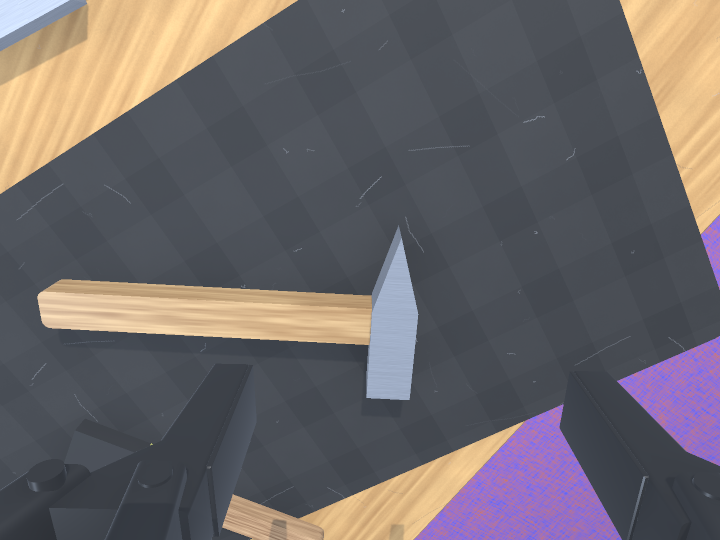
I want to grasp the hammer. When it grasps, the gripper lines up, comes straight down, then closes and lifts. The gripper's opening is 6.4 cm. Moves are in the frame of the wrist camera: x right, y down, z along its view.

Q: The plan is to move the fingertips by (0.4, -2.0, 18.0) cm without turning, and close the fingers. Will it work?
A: Yes
